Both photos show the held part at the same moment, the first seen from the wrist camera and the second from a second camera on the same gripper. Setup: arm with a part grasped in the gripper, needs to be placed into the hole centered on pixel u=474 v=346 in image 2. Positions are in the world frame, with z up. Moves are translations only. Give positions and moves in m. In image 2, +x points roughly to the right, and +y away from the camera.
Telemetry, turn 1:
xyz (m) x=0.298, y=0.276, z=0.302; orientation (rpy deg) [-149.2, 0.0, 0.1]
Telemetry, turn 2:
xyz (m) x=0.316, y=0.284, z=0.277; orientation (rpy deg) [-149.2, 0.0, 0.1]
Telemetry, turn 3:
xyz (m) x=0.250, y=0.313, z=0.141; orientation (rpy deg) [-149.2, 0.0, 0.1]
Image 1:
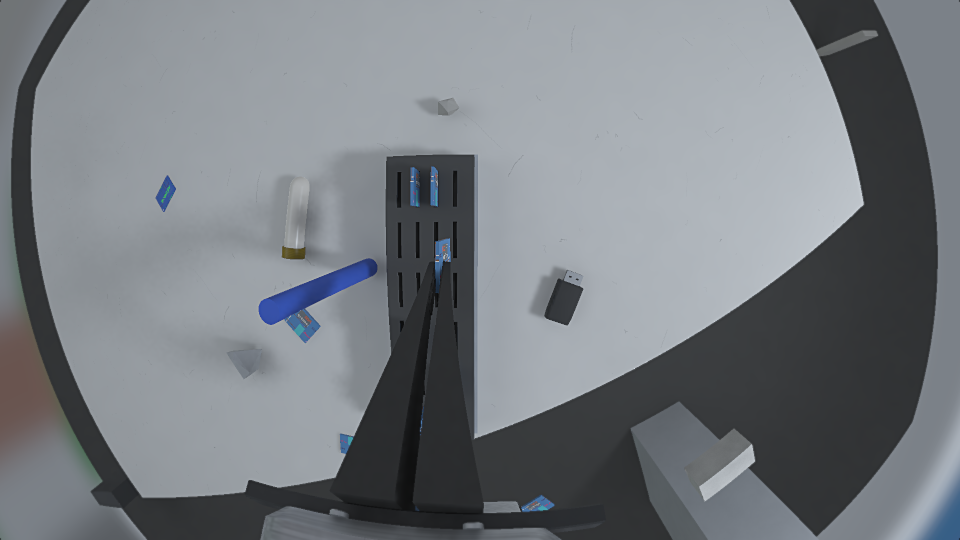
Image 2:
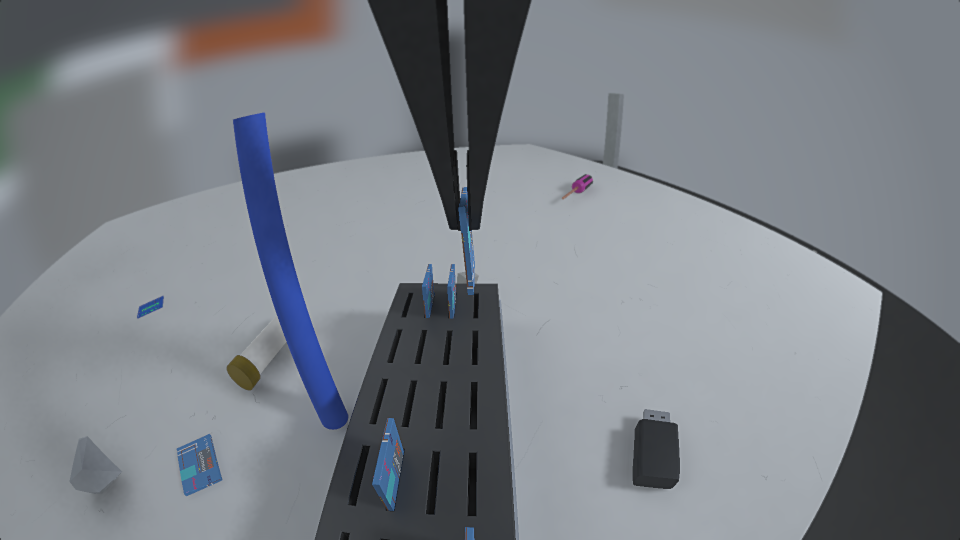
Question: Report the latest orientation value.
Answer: [-149.2, 0.0, 0.1]

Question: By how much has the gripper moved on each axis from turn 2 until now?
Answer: x=-0.066, y=0.029, z=-0.136

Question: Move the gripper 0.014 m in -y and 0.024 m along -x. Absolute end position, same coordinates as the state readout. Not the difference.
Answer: x=0.226, y=0.299, z=0.141
